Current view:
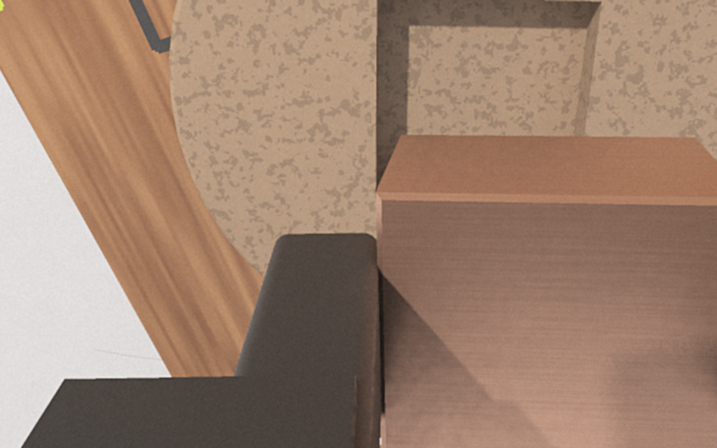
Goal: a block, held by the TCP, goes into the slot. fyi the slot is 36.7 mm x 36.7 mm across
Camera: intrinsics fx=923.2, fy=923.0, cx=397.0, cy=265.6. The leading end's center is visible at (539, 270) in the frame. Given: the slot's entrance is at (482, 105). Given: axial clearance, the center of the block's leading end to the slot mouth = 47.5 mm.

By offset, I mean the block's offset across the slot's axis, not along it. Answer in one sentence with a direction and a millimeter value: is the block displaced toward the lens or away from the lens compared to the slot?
It is displaced 5 mm away from the lens.

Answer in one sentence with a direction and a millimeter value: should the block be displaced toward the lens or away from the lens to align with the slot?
It should be displaced 5 mm toward the lens.

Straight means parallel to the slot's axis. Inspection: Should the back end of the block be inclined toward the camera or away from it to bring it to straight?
The back end should be inclined 11.5° away from the camera.

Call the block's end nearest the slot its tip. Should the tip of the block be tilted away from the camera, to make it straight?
No

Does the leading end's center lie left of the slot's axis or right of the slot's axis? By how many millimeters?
3 mm right

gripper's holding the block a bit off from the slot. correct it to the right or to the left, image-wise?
to the left

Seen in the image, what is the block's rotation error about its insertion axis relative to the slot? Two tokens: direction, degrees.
anticlockwise 2.3

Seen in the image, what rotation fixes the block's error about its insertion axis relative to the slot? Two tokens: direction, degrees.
clockwise 2.3
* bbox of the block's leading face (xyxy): [406, 138, 688, 392]
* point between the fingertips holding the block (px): (544, 306)
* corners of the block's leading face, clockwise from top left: (406, 138), (688, 141), (663, 392), (409, 383)
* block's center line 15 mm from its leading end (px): (545, 315)
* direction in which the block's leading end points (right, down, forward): [0.10, -0.35, 0.93]
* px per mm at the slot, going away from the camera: 5.4
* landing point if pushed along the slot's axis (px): (505, 129)
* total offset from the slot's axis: 6 mm
